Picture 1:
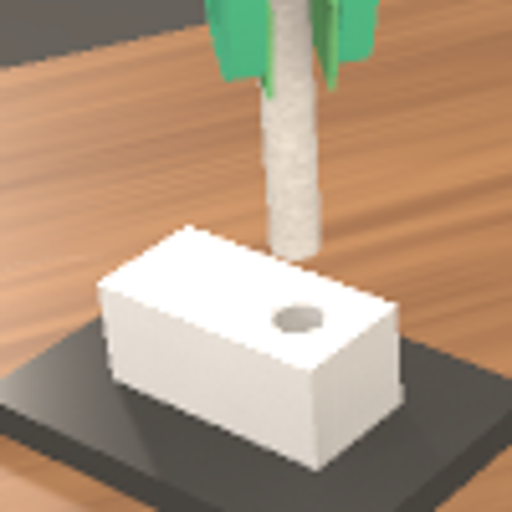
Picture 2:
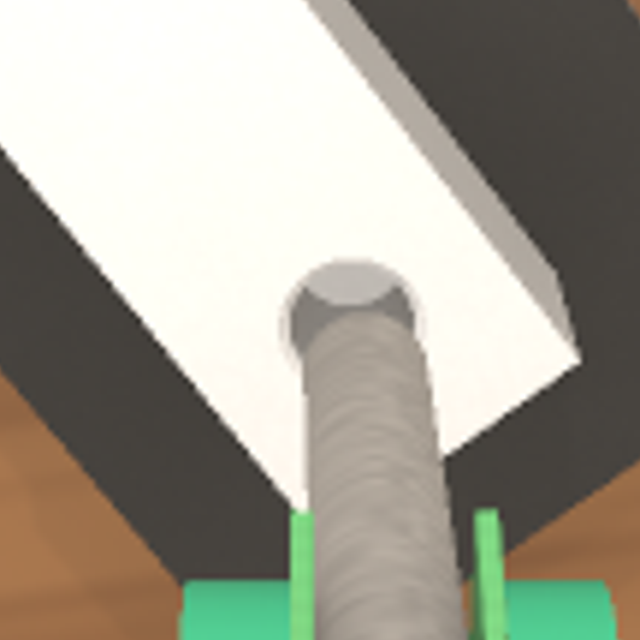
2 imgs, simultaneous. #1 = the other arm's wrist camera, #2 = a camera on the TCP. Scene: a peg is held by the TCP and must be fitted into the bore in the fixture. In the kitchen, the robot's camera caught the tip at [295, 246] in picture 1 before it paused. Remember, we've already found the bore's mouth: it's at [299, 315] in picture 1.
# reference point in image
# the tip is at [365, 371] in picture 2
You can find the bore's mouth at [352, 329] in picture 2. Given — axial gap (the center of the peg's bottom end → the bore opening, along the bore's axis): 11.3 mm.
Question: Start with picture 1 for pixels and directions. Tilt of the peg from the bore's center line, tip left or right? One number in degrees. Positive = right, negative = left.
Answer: -1
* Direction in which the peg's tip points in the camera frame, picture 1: [0.02, 0.79, 0.62]

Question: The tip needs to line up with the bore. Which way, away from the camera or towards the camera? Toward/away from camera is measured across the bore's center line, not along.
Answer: Towards

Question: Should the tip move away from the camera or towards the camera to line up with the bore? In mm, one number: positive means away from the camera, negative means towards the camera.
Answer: -1.4
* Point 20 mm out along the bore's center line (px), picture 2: [357, 445]
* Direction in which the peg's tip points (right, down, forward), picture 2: [-0.02, -0.33, 0.94]
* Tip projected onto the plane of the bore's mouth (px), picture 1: [301, 310]
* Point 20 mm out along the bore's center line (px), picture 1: [289, 199]
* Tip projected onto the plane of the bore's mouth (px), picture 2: [362, 311]
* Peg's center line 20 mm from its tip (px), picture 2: [378, 517]
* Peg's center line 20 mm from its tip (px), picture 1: [289, 127]

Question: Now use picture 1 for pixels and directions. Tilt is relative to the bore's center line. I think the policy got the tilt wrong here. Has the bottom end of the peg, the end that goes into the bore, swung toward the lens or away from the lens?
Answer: away

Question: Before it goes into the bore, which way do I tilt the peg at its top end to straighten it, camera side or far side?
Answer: Far side

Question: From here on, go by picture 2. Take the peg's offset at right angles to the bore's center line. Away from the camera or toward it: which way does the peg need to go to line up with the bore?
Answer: away

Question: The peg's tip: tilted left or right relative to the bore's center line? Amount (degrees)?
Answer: 1° left
